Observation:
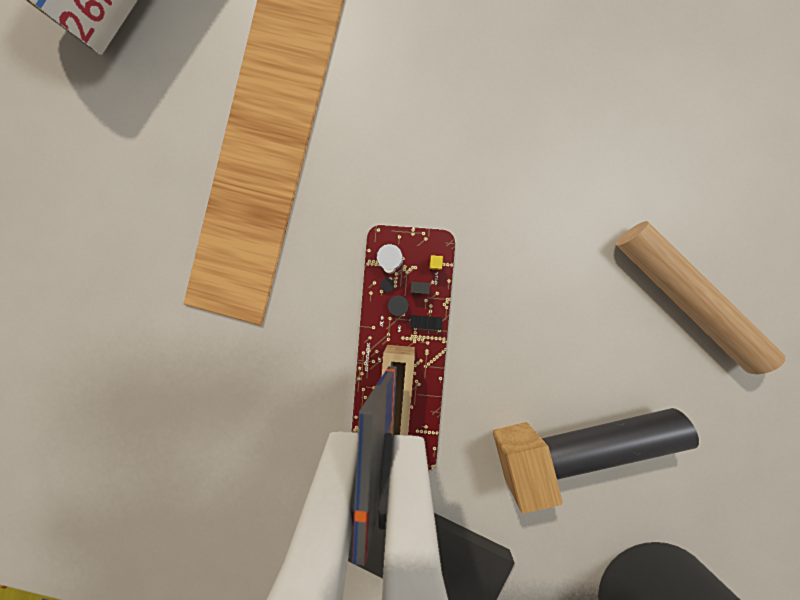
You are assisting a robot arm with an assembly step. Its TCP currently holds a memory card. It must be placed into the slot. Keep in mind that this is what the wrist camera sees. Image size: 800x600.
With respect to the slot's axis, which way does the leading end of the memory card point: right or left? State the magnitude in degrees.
Right, 3.5 degrees

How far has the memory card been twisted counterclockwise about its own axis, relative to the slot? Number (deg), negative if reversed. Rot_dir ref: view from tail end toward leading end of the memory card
1.8

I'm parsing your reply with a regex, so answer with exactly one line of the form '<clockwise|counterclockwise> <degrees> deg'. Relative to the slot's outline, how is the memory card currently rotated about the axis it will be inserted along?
counterclockwise 1.8 deg

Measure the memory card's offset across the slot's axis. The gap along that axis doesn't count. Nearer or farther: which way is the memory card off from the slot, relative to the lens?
Nearer

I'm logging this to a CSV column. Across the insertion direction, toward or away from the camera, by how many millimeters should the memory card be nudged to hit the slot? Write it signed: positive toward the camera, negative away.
-2

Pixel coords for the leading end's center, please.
(390, 413)

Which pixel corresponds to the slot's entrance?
(394, 408)

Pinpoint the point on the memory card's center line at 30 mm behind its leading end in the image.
(364, 482)

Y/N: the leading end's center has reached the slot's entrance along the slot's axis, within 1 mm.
No

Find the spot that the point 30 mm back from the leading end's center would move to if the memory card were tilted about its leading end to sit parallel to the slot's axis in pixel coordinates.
(375, 483)

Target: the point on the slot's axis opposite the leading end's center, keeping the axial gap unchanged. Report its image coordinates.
(392, 421)

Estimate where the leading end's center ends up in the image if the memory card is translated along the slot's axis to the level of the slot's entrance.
(392, 401)

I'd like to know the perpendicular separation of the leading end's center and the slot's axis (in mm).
2 mm
